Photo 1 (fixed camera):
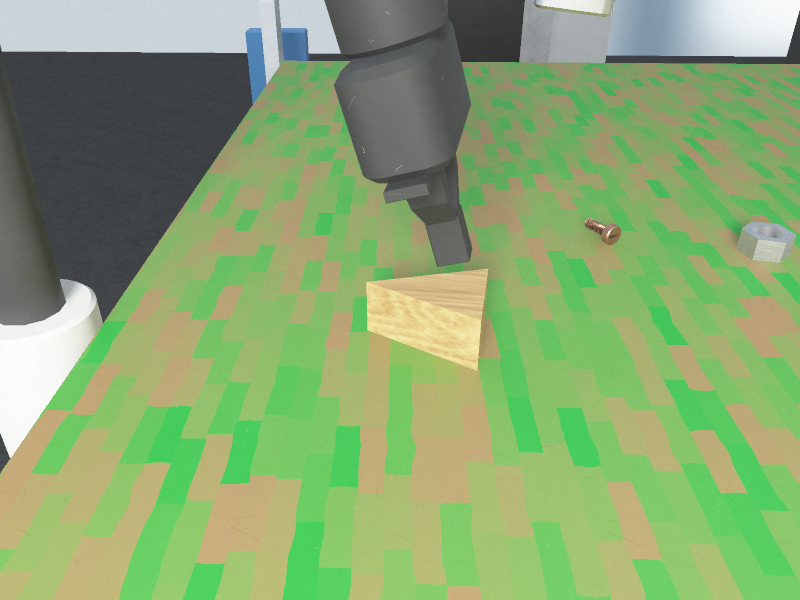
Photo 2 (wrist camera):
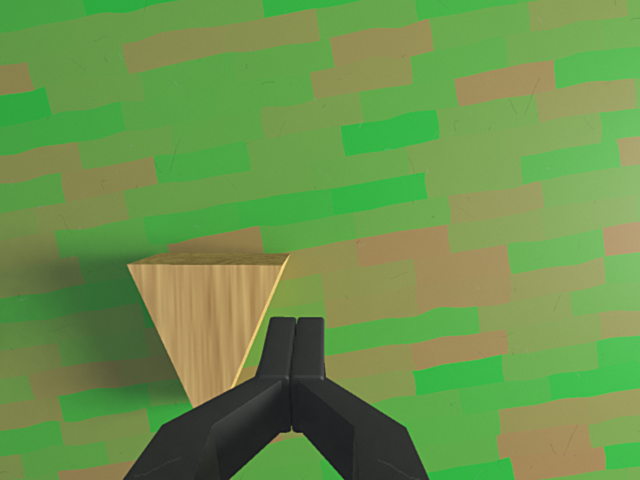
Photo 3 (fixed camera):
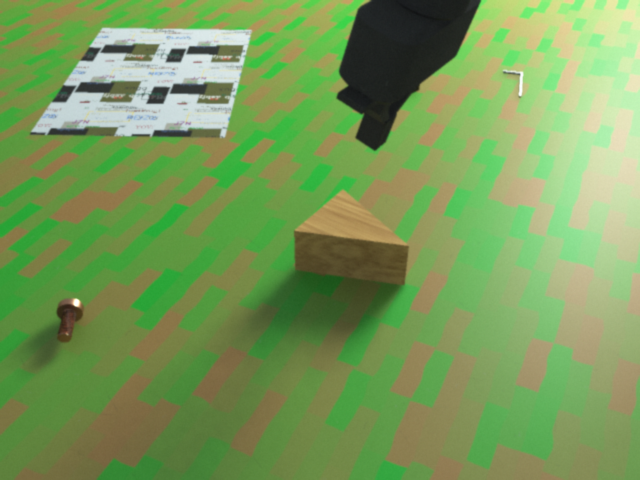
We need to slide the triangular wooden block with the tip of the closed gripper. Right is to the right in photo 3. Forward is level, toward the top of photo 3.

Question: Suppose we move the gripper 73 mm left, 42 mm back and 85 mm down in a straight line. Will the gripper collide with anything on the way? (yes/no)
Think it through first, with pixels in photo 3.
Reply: Path of the gripper's tip: (370, 140) to (280, 254)
Height above the table: 91 mm to 5 mm
After 67 mm, a finger hits the triangular wooden block at (328, 211).
Answer: yes
